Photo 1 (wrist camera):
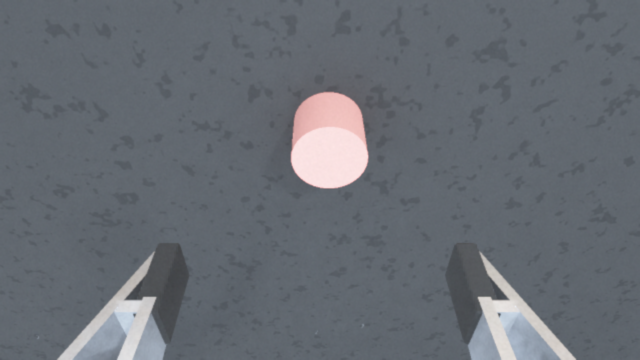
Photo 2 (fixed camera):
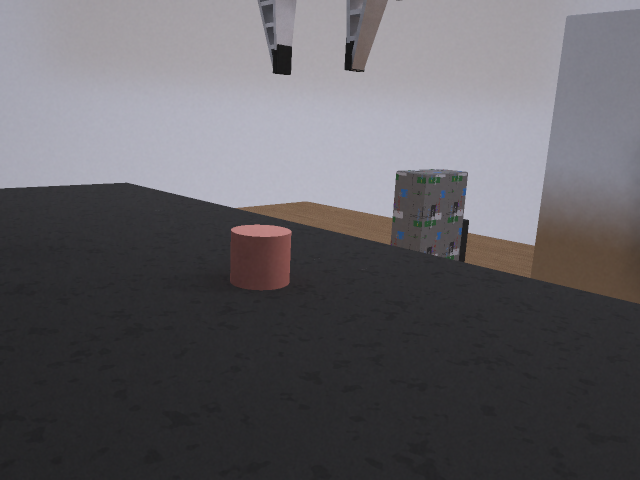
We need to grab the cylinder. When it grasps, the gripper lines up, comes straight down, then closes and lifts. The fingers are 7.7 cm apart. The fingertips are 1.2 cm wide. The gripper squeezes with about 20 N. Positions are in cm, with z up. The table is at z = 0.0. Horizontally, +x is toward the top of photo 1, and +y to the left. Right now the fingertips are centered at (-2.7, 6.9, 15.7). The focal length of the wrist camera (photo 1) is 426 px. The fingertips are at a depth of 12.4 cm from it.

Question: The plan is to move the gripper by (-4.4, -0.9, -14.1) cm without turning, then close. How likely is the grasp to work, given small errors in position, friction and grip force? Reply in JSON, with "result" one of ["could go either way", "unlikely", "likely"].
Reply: {"result": "likely"}

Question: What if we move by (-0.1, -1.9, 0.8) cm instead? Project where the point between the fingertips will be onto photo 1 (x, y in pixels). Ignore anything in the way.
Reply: (385, 285)

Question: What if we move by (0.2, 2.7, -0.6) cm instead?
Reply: (227, 239)
